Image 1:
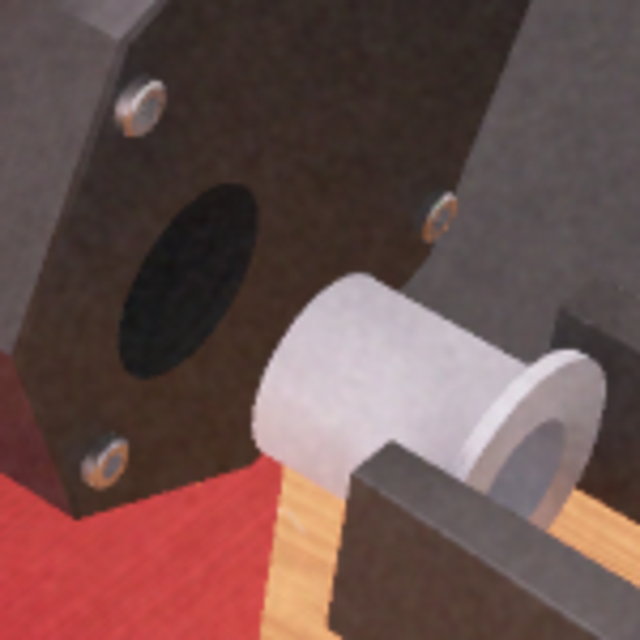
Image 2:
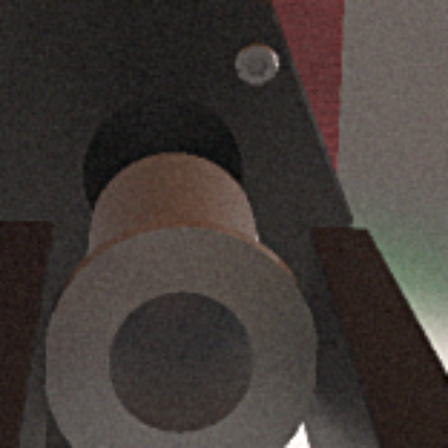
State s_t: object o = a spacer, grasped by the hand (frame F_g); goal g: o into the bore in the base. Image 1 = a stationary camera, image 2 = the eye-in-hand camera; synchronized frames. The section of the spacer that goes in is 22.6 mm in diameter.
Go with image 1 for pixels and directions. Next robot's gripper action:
It's lined up and straight, so slide it straight in.
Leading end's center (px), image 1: (317, 365)
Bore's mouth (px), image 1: (189, 281)
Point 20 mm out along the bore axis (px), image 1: (329, 363)
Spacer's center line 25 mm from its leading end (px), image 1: (501, 473)
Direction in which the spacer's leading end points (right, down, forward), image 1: [-0.73, -0.48, 0.49]
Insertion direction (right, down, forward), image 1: [-0.73, -0.48, 0.49]
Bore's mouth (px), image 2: (163, 173)
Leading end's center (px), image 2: (172, 234)
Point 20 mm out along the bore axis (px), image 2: (167, 240)
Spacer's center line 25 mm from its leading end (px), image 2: (180, 348)
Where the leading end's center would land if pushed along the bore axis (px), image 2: (168, 171)
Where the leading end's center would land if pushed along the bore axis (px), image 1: (184, 287)

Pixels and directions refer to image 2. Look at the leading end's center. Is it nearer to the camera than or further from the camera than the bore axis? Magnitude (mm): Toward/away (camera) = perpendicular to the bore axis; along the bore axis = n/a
0 mm

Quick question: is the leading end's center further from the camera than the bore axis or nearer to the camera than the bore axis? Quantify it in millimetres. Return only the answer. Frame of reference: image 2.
0 mm
